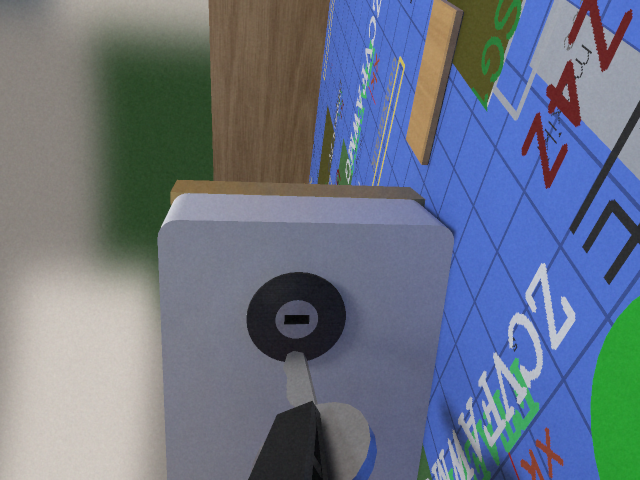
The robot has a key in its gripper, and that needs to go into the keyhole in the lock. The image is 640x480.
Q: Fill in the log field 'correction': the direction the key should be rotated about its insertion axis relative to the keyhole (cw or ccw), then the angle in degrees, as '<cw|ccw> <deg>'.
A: cw 29
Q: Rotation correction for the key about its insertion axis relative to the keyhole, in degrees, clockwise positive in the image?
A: +29
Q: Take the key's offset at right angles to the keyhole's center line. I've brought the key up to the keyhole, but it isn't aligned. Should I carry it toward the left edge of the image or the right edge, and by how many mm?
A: The right edge, 3 mm
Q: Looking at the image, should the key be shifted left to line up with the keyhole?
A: No
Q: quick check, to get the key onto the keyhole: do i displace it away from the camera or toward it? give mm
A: toward the camera, 2 mm
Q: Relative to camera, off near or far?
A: Far
